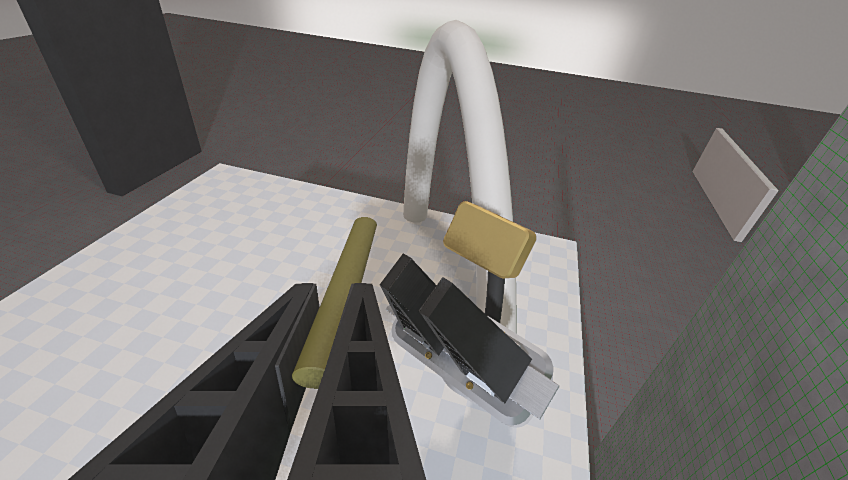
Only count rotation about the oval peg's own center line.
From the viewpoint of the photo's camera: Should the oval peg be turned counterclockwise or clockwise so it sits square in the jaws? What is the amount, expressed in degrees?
Counterclockwise, 4.7°
